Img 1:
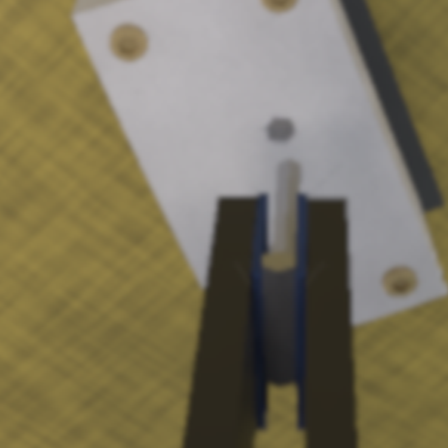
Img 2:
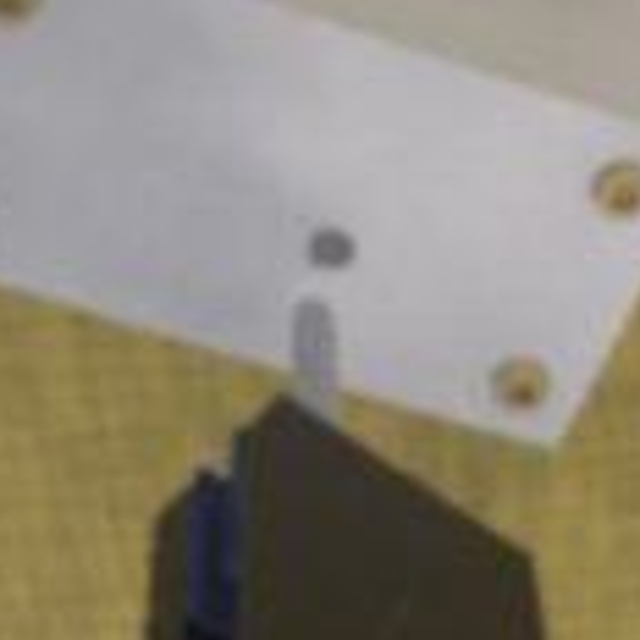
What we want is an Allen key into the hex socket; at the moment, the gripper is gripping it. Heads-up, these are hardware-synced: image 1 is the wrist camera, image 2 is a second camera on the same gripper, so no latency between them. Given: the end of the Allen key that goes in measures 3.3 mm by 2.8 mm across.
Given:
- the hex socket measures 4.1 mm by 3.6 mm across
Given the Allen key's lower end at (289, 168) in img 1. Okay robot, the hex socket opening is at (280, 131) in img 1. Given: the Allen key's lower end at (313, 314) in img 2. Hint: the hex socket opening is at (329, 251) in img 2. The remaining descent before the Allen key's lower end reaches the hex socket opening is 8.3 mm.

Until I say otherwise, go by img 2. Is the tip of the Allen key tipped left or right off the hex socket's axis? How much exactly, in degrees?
2° left
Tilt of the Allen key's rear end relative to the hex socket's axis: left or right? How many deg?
2° right
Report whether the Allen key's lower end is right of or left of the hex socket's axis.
Left
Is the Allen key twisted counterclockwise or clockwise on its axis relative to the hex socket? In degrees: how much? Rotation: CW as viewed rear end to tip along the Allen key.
Unclear from this view: somewhere between 26° clockwise and 5° counterclockwise. I'd look again from closer, or from another side.
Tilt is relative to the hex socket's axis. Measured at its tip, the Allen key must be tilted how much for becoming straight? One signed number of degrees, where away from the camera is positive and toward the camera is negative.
-5°
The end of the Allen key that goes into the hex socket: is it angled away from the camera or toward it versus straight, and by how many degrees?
Away from the camera, 5°
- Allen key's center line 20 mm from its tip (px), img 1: (285, 261)
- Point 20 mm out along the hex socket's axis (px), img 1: (290, 211)
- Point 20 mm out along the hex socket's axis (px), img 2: (326, 413)
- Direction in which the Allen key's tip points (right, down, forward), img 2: [0.02, -0.38, 0.93]
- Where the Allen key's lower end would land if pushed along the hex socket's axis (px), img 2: (315, 250)
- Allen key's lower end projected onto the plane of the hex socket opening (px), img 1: (285, 136)
